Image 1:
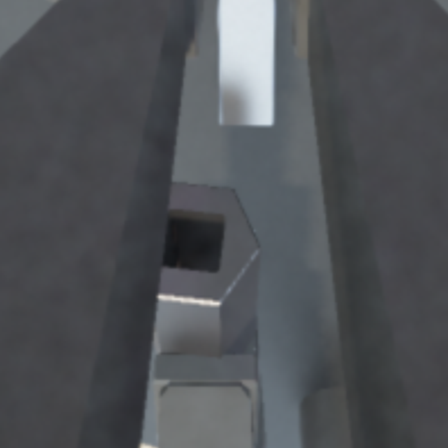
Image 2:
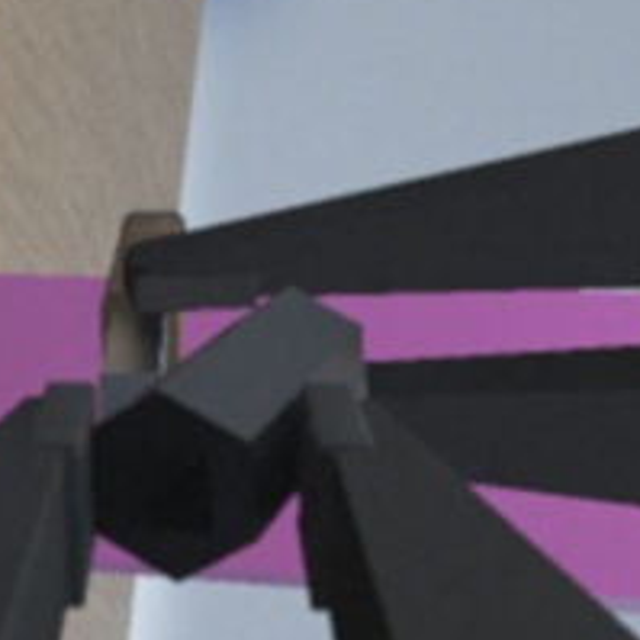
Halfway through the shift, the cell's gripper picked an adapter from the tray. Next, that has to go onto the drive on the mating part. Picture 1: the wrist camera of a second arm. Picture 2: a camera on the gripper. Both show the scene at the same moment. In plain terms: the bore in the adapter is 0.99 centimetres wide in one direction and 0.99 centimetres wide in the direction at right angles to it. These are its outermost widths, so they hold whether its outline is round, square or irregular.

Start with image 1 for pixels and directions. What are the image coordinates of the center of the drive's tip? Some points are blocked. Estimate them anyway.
(246, 107)

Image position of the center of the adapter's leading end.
(193, 240)

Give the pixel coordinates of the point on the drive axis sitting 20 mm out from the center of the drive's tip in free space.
(246, 186)

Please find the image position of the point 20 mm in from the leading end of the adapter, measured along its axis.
(196, 281)

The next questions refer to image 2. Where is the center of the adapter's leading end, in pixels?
(296, 363)

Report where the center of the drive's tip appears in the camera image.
(130, 403)

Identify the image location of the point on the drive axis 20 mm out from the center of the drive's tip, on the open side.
(122, 453)

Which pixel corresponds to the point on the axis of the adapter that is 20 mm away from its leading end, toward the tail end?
(252, 406)

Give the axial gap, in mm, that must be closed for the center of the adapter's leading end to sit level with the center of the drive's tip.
7.7 mm

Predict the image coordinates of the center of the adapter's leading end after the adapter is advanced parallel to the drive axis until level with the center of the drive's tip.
(293, 347)

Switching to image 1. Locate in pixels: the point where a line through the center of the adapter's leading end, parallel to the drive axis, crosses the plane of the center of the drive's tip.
(191, 206)

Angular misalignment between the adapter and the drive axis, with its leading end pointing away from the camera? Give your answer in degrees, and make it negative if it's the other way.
-20

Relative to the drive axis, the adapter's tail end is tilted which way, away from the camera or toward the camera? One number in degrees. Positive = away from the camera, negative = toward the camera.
+20

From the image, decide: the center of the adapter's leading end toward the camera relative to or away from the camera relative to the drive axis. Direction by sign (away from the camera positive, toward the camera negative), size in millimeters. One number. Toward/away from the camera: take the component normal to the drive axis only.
-23.6

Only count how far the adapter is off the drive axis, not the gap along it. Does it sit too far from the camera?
No.

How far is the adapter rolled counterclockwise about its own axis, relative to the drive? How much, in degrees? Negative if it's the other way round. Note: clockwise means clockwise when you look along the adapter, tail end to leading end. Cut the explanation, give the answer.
+6

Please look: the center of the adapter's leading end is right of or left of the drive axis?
Left

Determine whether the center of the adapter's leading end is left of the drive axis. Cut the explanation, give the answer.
Yes
